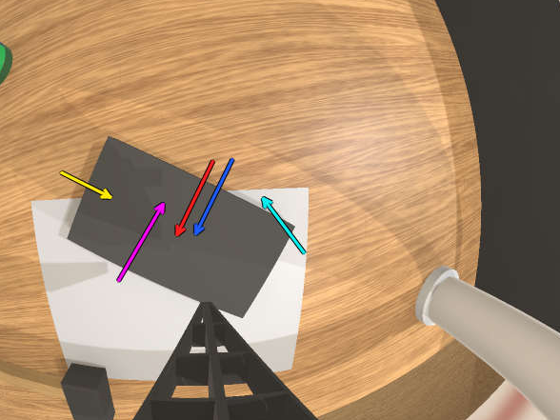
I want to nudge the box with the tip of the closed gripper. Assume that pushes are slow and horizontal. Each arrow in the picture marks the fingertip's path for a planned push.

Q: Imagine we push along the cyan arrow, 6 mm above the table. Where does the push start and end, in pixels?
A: From [303, 252] to [263, 198]

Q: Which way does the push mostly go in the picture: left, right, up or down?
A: up

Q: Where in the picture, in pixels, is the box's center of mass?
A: [179, 231]

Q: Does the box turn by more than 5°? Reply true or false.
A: true
